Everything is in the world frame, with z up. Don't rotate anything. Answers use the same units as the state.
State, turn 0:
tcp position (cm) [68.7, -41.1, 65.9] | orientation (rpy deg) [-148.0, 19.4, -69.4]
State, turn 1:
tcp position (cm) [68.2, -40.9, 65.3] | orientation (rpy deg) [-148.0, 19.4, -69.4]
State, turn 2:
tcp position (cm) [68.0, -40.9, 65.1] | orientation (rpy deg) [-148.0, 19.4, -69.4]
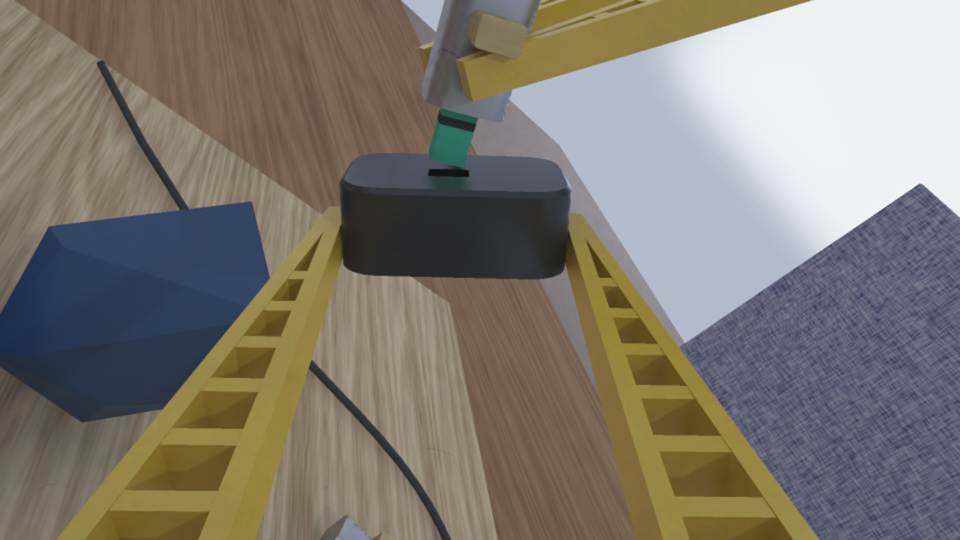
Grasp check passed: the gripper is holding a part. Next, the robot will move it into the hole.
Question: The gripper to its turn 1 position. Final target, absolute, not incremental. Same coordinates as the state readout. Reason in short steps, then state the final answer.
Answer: Now at [68.0, -40.9, 65.1]
Move by [0.2, 0.0, 0.2]
x: 68.0 + 0.2 = 68.2
y: -40.9 + 0.0 = -40.9
z: 65.1 + 0.2 = 65.3
So: [68.2, -40.9, 65.3]
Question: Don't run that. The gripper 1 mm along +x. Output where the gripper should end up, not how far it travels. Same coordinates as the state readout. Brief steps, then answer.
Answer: Now at [68.0, -40.9, 65.1]
Move by [0.1, 0.0, 0.0]
x: 68.0 + 0.1 = 68.1
y: -40.9 + 0.0 = -40.9
z: 65.1 + 0.0 = 65.1
So: [68.1, -40.9, 65.1]
